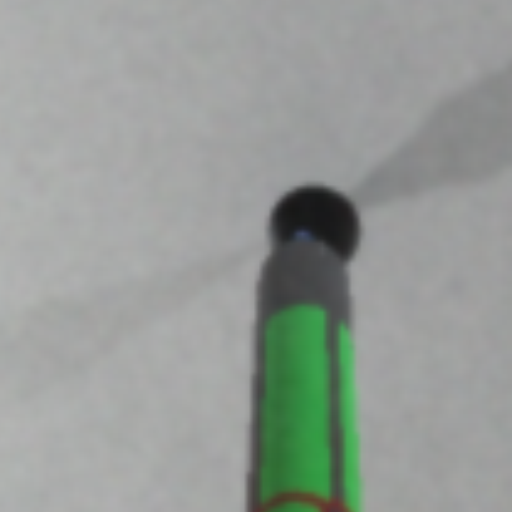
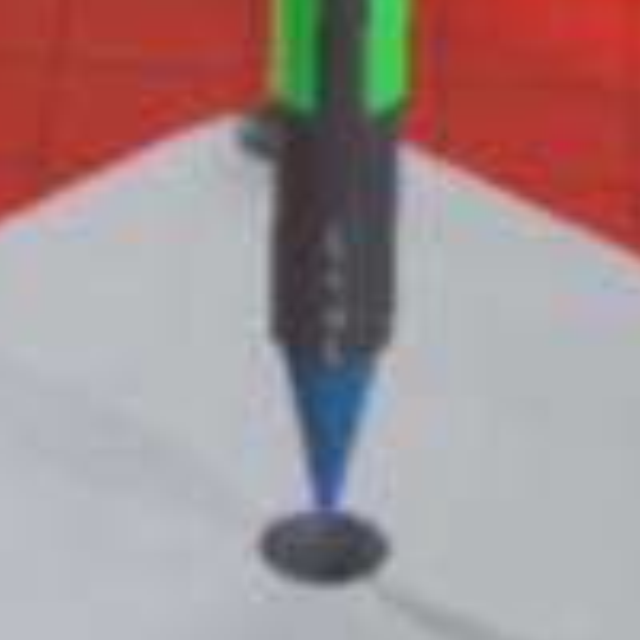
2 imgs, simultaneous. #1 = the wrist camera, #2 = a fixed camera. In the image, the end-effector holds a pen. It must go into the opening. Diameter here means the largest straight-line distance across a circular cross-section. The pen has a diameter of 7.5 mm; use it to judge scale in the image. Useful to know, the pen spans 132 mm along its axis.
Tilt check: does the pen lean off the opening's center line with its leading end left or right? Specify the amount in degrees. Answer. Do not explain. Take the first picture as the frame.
left, 0.1°
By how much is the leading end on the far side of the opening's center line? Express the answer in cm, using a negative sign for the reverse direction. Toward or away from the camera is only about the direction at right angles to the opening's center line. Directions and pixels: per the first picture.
0.0
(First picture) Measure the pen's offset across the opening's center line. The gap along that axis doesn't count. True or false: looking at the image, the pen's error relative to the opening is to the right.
False
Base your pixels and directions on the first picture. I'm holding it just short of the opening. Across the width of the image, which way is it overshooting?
To the left.
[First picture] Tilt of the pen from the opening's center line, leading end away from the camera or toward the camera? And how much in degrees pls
away, 0.7°
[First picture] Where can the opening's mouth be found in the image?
(313, 232)
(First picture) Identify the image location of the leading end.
(303, 237)
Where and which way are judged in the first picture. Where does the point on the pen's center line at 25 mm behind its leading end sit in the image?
(303, 333)
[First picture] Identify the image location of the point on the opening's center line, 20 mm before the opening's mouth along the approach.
(314, 309)
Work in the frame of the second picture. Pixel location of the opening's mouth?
(324, 547)
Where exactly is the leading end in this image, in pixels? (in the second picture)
(326, 521)
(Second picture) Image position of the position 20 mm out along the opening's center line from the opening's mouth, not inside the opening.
(335, 262)
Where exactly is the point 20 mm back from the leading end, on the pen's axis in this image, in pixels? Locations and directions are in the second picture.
(333, 235)
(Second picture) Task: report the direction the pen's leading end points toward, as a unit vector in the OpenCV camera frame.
[-0.03, 0.91, 0.41]
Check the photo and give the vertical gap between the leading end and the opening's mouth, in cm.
0.2 cm
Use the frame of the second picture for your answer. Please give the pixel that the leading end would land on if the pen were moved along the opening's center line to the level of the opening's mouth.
(324, 556)
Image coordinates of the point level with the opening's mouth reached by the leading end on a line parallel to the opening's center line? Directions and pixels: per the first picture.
(303, 228)
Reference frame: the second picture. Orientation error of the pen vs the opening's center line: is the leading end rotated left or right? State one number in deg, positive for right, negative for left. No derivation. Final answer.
+0.7
